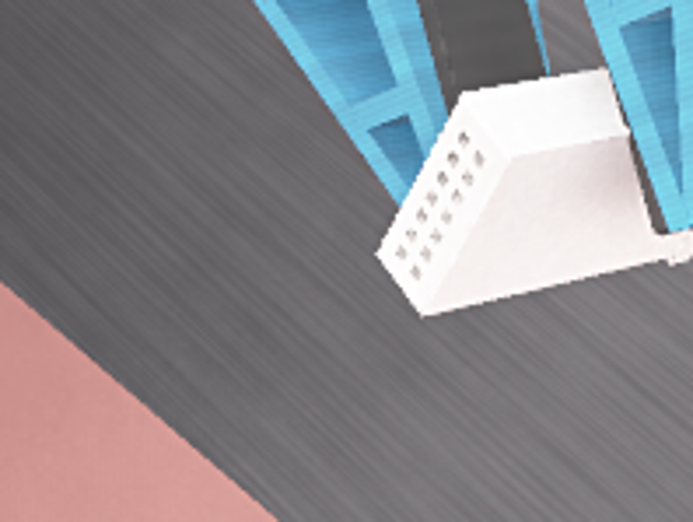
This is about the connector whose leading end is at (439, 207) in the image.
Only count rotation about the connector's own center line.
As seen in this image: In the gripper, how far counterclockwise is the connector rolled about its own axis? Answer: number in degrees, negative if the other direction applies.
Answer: +32
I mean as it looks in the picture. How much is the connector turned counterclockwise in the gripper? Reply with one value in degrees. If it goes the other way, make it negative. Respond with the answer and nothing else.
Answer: +32
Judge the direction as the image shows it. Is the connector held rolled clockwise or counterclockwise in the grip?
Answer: counterclockwise
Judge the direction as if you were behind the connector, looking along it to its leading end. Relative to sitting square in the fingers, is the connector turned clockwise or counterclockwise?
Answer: clockwise
